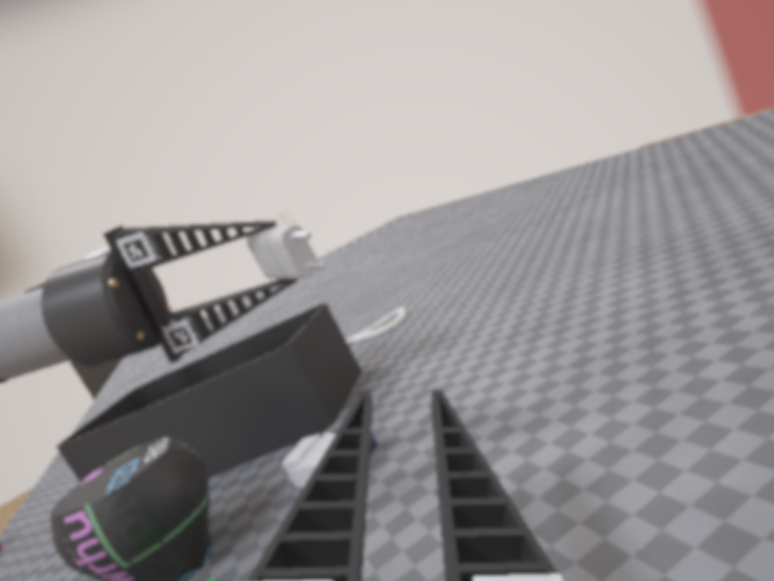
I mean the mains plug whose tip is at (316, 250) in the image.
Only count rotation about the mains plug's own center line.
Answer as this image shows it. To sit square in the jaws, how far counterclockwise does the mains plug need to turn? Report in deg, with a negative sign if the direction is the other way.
-6
